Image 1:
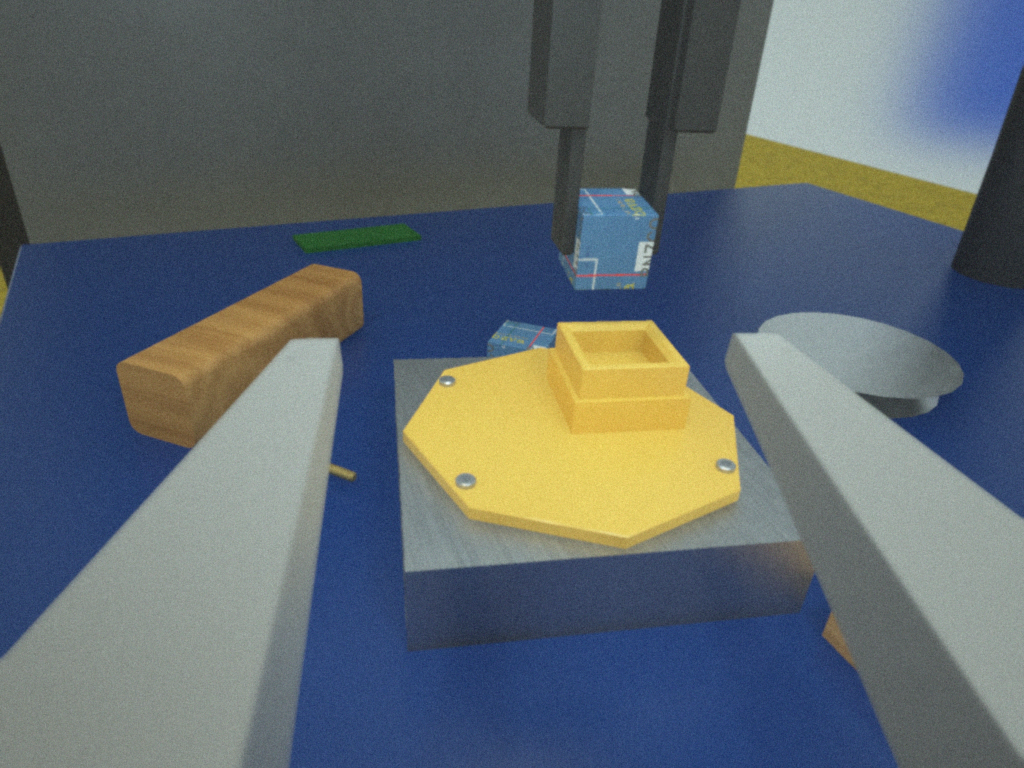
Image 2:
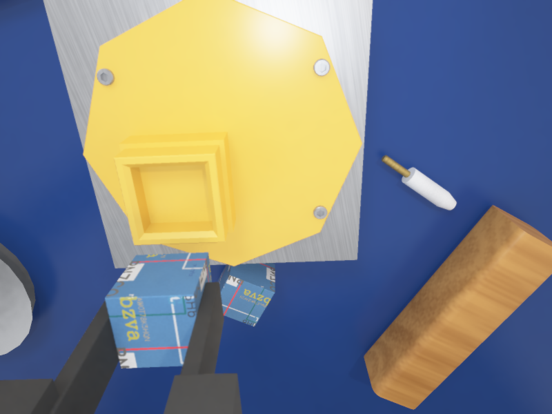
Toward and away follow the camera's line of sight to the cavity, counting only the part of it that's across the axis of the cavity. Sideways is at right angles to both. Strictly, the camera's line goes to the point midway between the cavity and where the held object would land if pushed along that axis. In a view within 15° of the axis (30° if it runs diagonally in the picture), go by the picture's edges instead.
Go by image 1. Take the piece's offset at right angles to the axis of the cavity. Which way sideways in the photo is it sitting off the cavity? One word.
left
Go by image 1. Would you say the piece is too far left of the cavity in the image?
Yes
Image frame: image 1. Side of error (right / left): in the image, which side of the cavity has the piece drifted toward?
Left
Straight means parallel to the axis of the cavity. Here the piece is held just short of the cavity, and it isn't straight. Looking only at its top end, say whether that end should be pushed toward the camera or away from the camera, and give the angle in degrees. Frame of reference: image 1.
Away from the camera, 5°
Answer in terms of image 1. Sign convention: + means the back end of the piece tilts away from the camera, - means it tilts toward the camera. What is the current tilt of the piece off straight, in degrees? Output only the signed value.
-5
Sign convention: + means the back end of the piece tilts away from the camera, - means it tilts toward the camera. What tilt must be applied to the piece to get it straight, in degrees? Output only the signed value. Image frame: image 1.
+5
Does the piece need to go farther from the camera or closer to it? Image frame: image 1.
Closer to the camera, by 26 mm.
